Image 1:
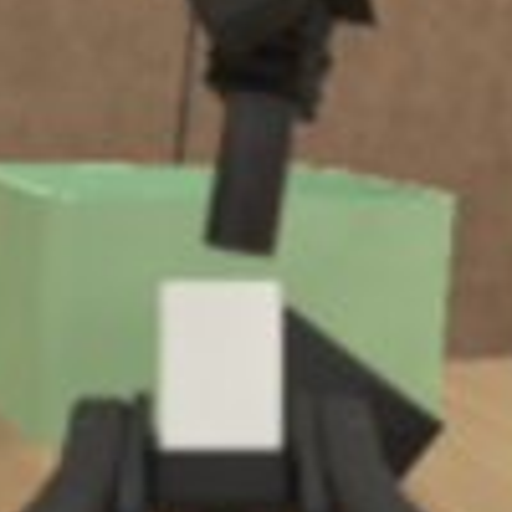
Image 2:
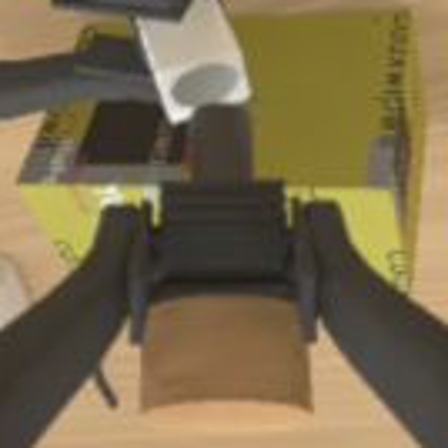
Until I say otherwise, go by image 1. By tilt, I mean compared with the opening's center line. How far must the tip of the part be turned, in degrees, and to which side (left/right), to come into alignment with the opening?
10 degrees, right
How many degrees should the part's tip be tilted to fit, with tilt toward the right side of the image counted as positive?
10°
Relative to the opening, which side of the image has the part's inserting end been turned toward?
Left
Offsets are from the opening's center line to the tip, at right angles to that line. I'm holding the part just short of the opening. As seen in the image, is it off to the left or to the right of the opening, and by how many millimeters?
To the right, 2 mm
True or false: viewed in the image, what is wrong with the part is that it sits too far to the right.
True
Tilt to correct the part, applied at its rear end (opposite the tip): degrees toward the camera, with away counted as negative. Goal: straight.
-17°
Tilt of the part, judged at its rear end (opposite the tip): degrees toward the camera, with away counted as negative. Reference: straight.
17°
